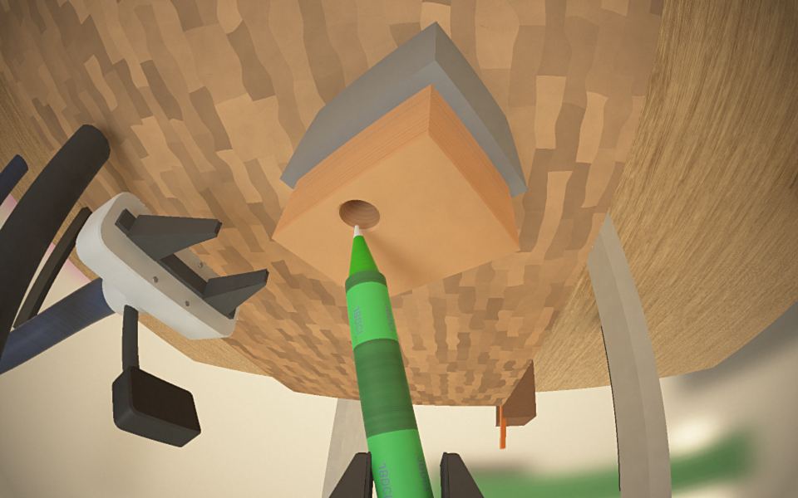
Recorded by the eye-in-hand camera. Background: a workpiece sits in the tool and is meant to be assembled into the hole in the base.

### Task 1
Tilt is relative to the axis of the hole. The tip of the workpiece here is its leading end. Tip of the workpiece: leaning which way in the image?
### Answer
Left

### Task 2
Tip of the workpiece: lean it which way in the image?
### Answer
Right

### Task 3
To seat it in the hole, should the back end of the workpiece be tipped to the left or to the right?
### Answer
left

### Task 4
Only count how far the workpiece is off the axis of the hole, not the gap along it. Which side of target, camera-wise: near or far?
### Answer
Far.

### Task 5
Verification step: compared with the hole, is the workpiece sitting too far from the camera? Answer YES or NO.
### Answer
YES

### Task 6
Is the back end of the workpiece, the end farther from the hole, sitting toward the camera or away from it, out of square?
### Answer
Toward the camera

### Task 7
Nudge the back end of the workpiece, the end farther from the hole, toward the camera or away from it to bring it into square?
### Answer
Away from it

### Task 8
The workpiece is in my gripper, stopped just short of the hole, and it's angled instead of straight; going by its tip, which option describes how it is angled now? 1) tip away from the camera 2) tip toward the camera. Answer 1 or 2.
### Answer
1
